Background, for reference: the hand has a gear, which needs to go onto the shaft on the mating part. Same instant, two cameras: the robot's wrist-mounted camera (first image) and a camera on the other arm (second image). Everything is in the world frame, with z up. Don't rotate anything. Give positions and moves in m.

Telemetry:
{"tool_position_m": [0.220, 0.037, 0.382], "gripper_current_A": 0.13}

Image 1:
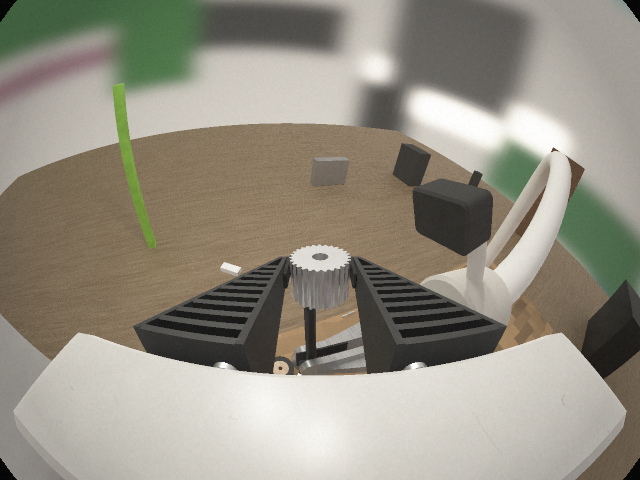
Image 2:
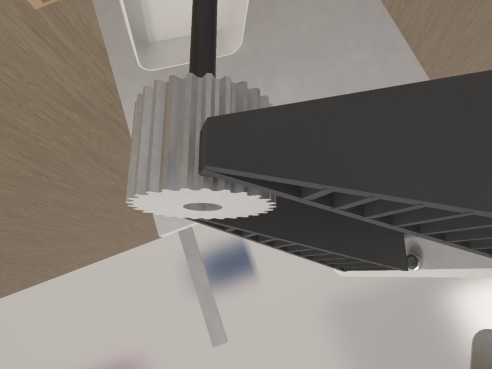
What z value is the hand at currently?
0.382 m
